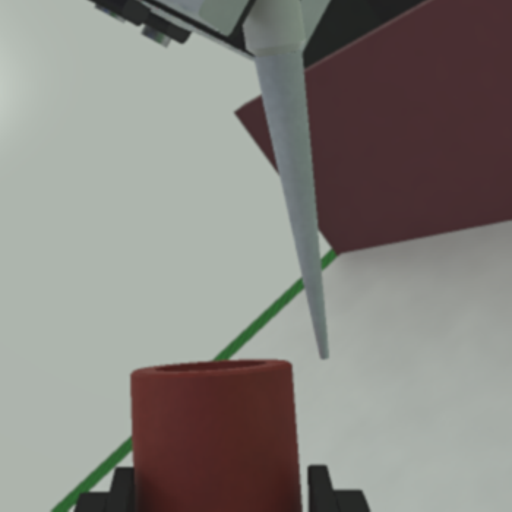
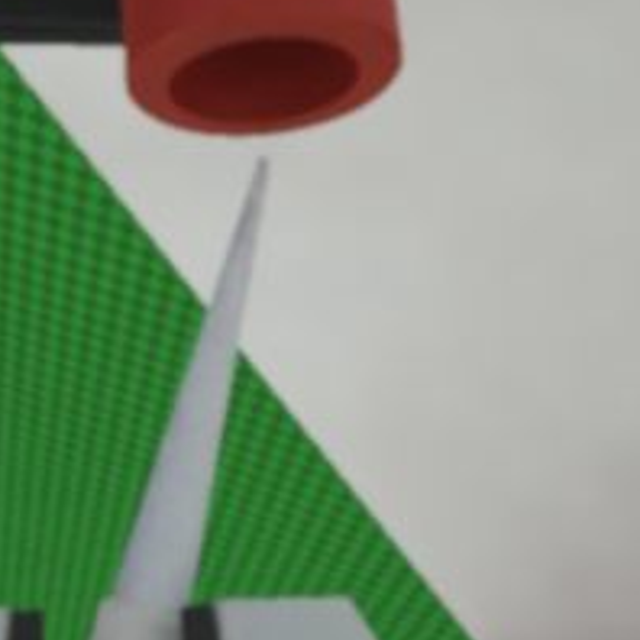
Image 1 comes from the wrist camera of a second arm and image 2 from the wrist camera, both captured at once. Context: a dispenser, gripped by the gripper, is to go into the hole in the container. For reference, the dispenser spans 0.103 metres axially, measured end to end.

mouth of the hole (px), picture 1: [211, 365]
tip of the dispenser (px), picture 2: [265, 159]
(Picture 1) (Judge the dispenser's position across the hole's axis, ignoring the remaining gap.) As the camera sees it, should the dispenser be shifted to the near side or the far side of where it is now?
the far side
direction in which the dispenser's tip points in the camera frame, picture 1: [0.16, 0.99, 0.05]
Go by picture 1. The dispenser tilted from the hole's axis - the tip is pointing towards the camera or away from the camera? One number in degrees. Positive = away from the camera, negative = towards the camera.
17
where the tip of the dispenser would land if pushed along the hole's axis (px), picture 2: [265, 156]
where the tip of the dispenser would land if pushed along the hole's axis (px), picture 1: [325, 360]
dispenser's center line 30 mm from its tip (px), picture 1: [284, 100]
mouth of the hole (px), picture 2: [262, 83]
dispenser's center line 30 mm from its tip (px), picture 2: [169, 527]
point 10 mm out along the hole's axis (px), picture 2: [273, 220]
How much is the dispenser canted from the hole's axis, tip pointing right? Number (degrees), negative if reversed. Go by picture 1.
5
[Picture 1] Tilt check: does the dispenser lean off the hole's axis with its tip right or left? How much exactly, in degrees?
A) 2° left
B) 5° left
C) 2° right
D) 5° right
D
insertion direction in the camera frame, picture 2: [-0.03, -0.95, 0.31]
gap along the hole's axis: 0.3 mm
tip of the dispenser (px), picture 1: [324, 357]
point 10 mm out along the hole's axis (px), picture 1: [206, 278]
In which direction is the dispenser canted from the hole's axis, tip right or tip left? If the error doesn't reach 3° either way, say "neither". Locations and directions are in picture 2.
right
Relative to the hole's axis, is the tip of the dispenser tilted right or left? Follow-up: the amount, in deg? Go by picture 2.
right, 18°
